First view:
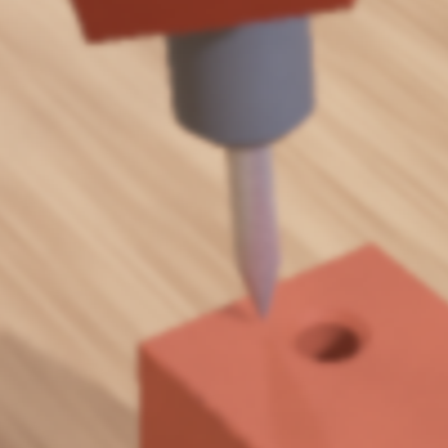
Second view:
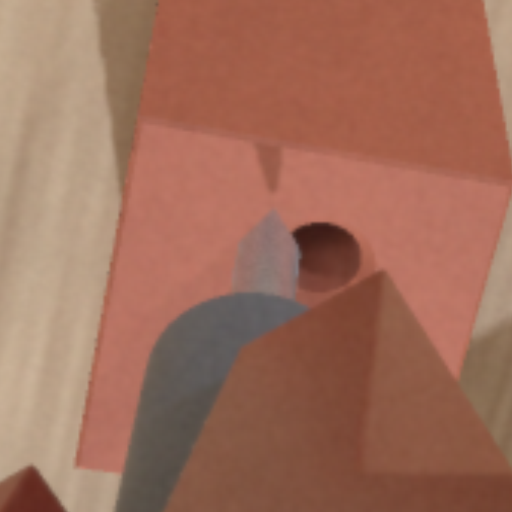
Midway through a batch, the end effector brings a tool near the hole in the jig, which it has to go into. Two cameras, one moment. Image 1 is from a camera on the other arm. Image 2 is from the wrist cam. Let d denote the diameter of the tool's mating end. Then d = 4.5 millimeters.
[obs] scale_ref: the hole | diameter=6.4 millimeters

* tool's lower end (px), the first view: [263, 318]
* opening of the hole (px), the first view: [327, 334]
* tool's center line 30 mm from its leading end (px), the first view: [239, 50]
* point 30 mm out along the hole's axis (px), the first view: [334, 70]
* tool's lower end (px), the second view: [273, 213]
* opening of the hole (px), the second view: [320, 264]
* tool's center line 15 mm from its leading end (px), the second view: [260, 312]
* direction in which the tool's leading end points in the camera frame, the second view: [-0.09, -0.41, 0.91]
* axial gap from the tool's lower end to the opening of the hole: 1.1 mm
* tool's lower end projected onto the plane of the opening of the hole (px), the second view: [273, 205]
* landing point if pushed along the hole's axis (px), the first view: [263, 327]

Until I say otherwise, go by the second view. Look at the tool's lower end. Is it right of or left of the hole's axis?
left

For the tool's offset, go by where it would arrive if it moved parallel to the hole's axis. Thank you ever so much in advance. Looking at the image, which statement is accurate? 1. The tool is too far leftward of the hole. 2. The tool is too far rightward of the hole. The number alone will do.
1

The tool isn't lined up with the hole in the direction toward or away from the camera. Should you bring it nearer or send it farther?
Farther

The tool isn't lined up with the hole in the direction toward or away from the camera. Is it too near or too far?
Too near

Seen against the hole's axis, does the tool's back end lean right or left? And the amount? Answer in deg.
left, 1.9°

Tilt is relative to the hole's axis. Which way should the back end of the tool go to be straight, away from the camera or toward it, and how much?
Away from the camera, 4.2 degrees.

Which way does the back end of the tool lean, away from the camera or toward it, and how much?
Toward the camera, 4.2 degrees.
